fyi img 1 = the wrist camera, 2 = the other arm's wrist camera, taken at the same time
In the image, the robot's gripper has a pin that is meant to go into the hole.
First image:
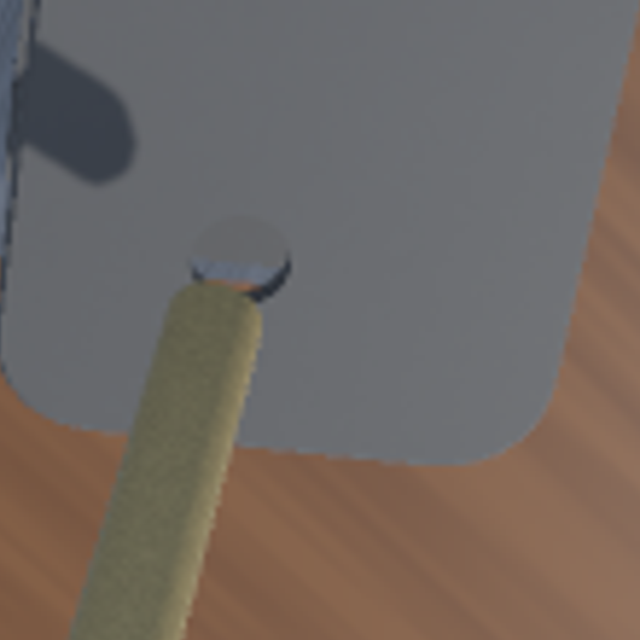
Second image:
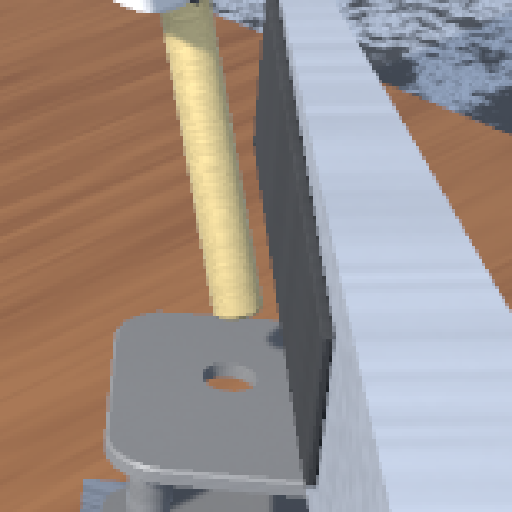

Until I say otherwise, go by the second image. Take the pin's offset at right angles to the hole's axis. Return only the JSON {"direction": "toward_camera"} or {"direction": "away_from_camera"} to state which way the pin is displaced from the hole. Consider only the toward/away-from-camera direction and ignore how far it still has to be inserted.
{"direction": "away_from_camera"}
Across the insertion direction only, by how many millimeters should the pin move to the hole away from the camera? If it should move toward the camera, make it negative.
-2 mm
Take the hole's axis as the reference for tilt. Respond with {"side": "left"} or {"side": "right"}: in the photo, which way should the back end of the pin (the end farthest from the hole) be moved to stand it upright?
{"side": "right"}
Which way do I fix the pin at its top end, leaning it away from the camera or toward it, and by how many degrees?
Toward the camera, 11°
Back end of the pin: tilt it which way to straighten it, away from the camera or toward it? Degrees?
Toward the camera, 11°
